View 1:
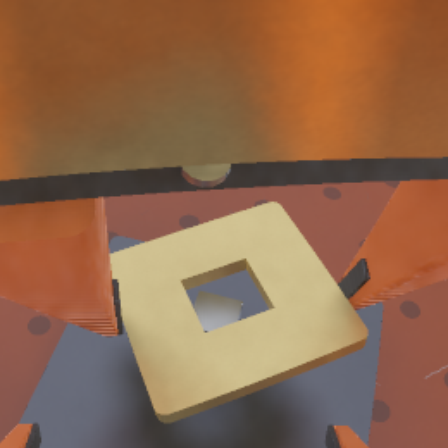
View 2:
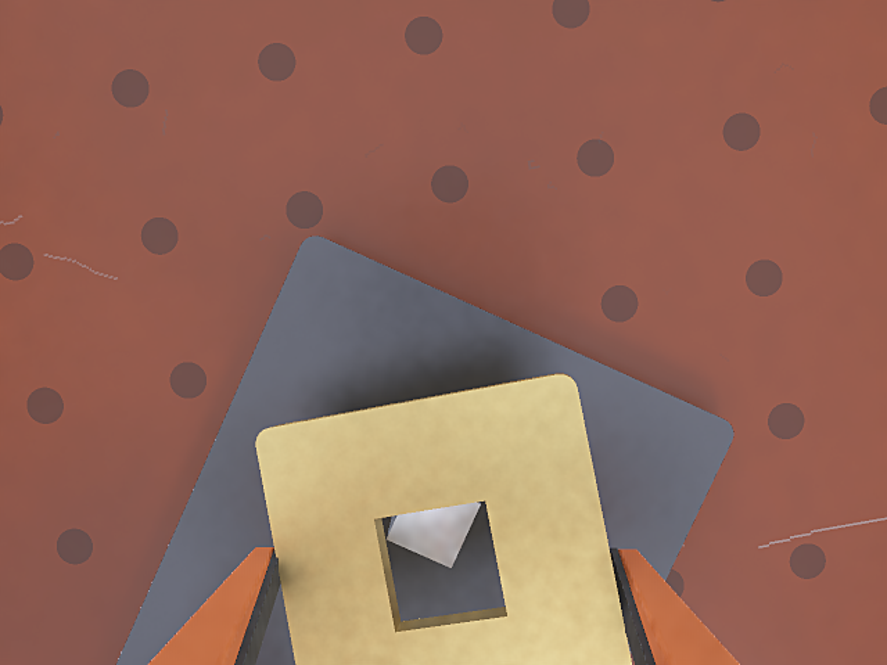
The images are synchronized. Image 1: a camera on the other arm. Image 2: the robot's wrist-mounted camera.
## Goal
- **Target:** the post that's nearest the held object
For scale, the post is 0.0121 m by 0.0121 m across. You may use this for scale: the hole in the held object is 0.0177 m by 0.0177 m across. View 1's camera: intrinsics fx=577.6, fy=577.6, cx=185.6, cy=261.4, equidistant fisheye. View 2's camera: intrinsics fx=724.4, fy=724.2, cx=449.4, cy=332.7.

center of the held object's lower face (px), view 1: (227, 304)
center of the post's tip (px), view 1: (215, 313)
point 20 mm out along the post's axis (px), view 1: (221, 263)
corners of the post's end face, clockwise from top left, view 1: (199, 290), (243, 301), (232, 337), (186, 325)
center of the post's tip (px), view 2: (433, 521)
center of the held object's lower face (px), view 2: (444, 558)
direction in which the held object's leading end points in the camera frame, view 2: [0.14, 0.01, 0.99]
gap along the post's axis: 8.1 mm
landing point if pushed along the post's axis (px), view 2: (444, 541)
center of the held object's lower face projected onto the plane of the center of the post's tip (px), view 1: (224, 323)

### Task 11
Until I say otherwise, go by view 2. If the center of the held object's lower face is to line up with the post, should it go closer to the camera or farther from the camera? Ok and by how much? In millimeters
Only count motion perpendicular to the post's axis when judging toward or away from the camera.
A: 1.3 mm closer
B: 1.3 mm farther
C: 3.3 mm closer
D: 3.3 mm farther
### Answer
C

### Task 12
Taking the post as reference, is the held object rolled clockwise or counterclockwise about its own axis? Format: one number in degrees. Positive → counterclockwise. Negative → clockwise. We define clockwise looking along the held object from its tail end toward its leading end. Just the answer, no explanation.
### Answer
36

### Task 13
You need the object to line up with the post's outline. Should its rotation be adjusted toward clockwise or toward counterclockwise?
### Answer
It should be adjusted toward clockwise.

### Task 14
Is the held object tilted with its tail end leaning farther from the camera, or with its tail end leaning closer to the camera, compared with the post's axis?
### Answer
closer

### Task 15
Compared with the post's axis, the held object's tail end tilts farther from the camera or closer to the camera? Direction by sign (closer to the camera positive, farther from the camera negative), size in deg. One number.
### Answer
3

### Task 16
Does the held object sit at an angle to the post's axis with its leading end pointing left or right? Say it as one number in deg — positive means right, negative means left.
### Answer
8

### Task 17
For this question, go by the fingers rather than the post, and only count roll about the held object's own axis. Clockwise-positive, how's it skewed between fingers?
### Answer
-11°

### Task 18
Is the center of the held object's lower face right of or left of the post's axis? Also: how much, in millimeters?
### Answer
right, 2.0 mm

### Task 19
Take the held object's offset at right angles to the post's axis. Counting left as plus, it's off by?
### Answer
-2.0 mm
